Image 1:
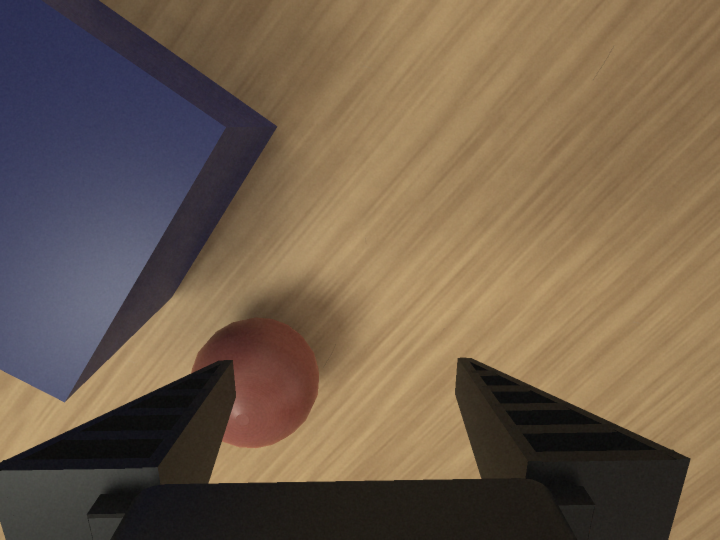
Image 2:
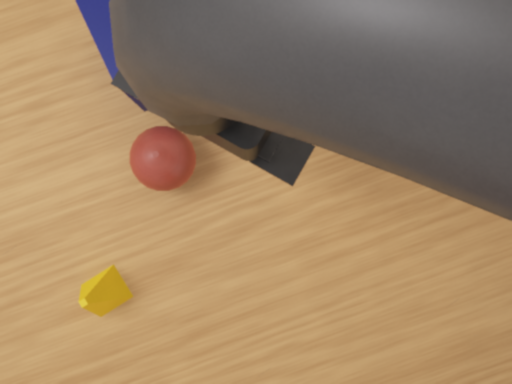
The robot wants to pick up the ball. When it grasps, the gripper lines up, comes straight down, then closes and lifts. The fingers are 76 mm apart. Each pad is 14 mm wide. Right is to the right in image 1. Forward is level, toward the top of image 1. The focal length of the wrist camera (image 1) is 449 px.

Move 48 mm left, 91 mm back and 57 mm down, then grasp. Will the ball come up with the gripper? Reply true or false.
false
